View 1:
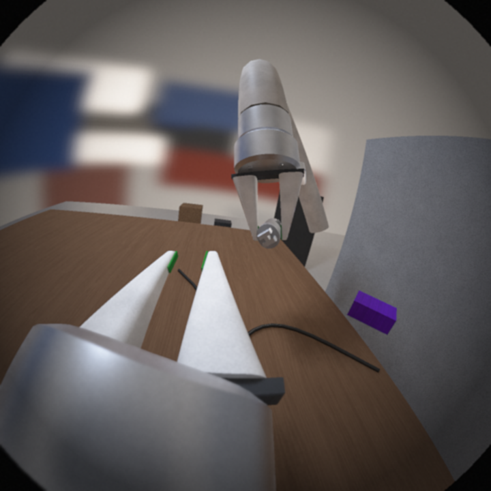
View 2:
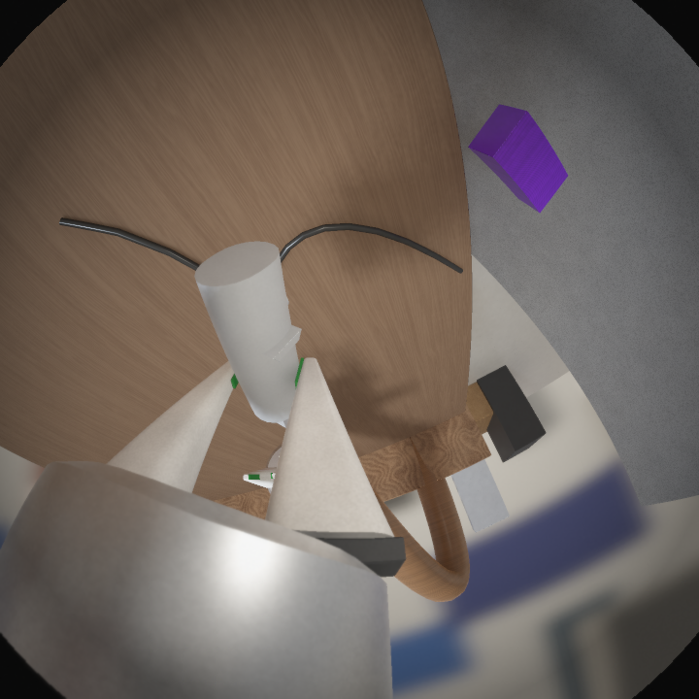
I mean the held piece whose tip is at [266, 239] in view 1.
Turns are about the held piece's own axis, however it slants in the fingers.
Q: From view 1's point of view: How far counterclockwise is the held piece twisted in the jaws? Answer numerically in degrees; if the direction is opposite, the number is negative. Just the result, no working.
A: 28

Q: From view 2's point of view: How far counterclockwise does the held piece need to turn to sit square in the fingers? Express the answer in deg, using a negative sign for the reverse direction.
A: 28
